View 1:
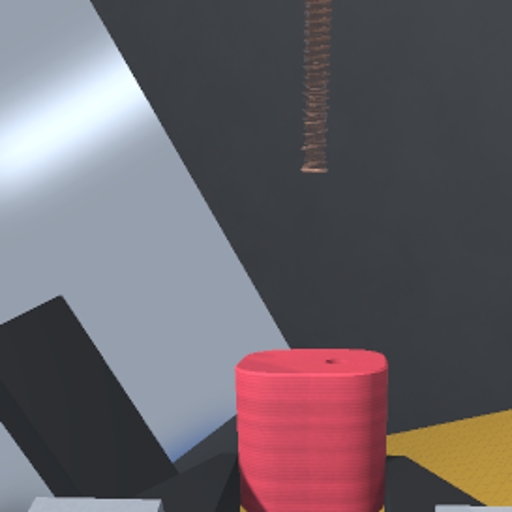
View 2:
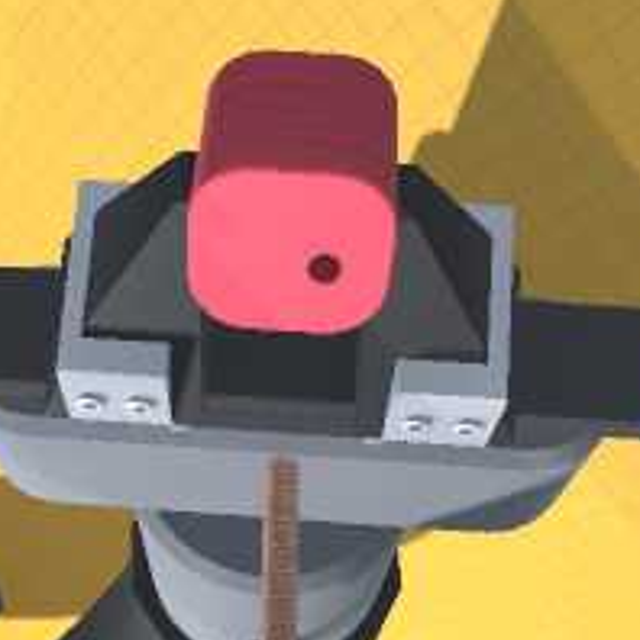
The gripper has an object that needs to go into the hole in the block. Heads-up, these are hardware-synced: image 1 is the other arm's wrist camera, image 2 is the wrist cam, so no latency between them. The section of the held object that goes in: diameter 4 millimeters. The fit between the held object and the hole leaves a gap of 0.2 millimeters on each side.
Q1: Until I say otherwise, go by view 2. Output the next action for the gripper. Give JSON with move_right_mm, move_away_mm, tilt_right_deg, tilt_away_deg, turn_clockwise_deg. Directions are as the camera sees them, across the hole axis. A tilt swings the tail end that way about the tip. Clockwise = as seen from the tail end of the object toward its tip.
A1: {"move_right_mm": 3.6, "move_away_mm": -3.8, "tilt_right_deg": -2, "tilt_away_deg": -7, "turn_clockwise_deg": 0}
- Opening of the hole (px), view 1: [338, 361]
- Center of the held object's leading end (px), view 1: [314, 171]
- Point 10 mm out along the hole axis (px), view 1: [338, 300]
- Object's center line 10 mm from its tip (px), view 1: [316, 95]
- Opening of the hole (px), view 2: [324, 269]
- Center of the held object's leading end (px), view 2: [281, 464]
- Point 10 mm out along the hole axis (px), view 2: [321, 324]
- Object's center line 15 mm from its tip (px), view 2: [279, 580]
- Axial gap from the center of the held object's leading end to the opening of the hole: 29 mm
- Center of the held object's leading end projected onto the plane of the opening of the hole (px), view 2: [294, 293]
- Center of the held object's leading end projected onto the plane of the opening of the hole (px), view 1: [315, 365]
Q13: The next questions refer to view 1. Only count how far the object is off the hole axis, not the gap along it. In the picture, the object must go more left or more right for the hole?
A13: More right
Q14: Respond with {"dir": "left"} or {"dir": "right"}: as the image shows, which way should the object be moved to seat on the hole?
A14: {"dir": "right"}
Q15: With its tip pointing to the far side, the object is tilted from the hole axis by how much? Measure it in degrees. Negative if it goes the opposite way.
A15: +7
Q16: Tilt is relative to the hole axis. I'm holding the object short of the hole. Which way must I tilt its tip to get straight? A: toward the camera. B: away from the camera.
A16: A
